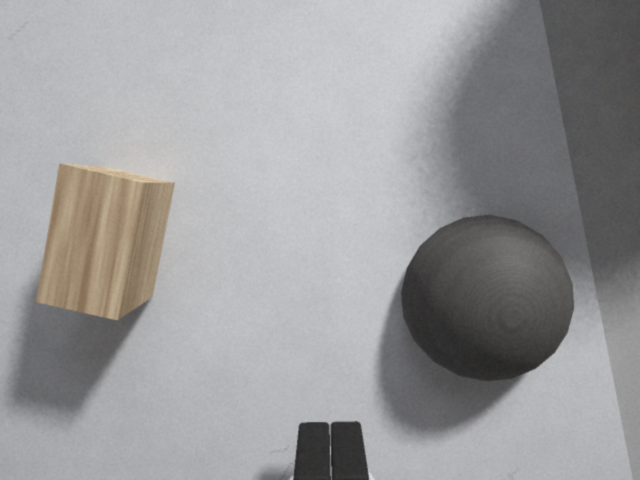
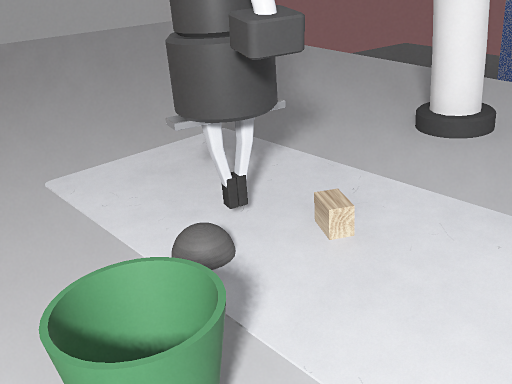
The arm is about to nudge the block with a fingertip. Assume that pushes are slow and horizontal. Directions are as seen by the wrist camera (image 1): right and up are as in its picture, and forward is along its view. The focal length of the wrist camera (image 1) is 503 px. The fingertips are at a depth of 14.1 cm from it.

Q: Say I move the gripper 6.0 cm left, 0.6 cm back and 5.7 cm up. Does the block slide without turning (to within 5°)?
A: No

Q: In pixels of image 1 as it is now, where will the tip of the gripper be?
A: (108, 242)

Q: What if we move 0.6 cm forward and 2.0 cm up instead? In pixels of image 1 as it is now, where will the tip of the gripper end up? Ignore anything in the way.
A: (329, 368)

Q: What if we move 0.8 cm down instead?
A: (330, 473)
